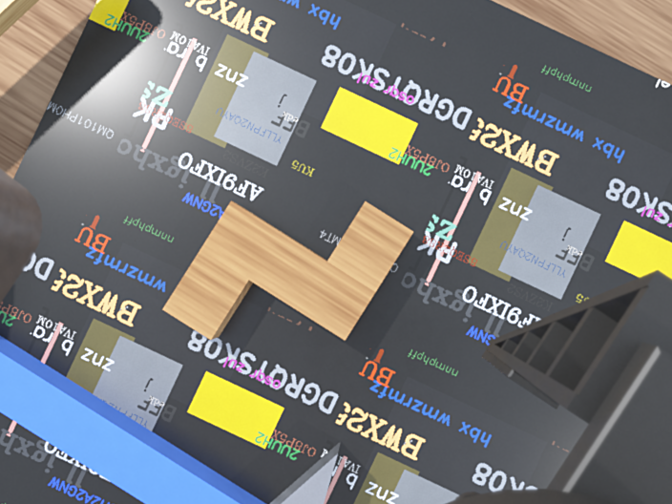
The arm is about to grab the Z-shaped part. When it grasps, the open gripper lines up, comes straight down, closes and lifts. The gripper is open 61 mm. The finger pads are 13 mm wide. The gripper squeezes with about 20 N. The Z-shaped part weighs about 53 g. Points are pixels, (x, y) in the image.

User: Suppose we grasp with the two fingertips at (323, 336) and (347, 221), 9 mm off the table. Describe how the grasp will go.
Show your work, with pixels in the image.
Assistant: Way in: a finger hits the Z-shaped part at (359, 219).
Answer: A finger hits the Z-shaped part on the way in.
